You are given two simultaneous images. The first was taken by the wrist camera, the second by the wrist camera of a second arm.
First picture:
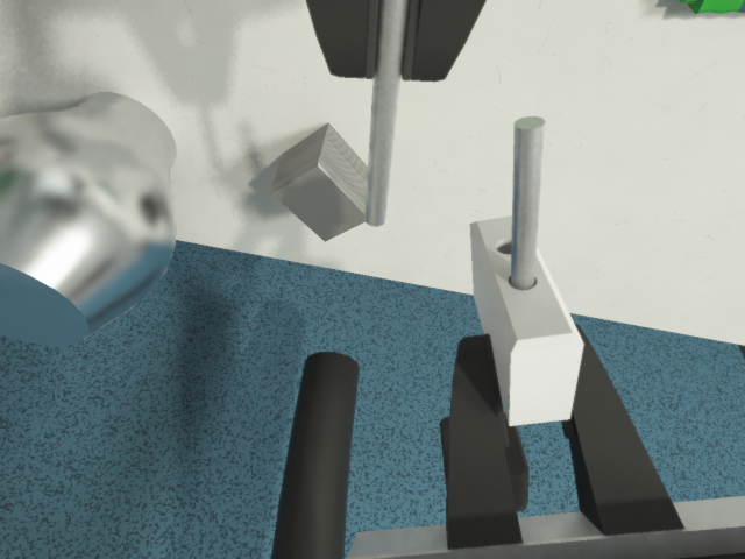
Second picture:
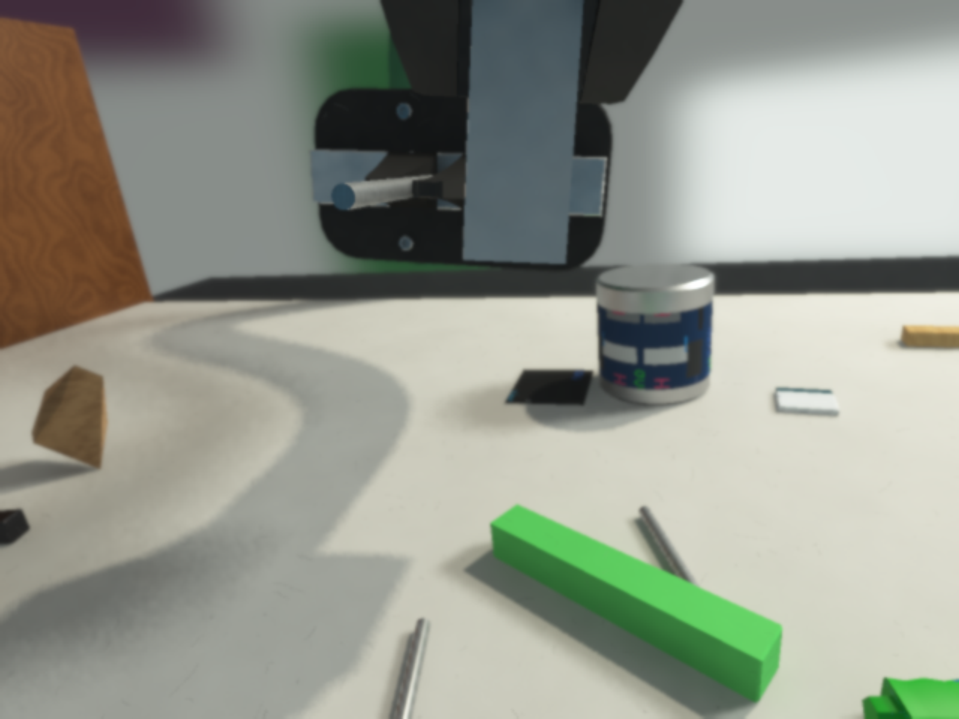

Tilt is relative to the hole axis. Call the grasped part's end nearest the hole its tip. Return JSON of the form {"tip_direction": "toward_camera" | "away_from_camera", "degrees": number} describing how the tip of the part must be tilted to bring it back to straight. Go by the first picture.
{"tip_direction": "toward_camera", "degrees": 6.9}

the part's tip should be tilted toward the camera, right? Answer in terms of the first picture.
yes

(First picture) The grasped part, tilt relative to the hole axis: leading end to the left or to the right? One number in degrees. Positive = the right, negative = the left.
-14.1

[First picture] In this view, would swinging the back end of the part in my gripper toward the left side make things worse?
No

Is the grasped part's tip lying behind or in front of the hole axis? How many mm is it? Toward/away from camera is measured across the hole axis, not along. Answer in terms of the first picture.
behind, 2 mm

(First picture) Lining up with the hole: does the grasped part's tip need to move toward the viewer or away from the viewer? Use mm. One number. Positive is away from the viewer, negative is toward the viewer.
-2
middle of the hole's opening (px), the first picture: (508, 246)
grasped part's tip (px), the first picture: (375, 219)
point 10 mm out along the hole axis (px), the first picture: (509, 211)
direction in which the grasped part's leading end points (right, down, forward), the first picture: [-0.06, 0.66, 0.75]
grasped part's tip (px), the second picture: (343, 196)
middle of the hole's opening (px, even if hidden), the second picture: (504, 177)
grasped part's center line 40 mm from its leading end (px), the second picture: (408, 187)
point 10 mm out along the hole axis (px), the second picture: (501, 182)
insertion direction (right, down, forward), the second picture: [0.03, 0.20, -0.98]
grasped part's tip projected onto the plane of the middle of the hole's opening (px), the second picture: (330, 192)
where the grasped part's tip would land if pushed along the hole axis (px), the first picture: (382, 255)

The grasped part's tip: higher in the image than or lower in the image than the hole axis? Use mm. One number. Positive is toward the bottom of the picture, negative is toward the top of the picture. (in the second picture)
3

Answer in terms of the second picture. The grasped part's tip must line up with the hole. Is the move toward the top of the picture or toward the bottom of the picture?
up

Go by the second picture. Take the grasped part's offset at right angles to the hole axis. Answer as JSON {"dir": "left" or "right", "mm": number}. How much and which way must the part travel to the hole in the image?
{"dir": "right", "mm": 31}

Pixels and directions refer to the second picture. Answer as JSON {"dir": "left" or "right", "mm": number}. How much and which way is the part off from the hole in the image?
{"dir": "left", "mm": 31}

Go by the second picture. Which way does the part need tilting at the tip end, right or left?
Right

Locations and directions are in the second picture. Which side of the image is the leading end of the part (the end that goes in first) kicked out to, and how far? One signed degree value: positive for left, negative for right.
13.8°
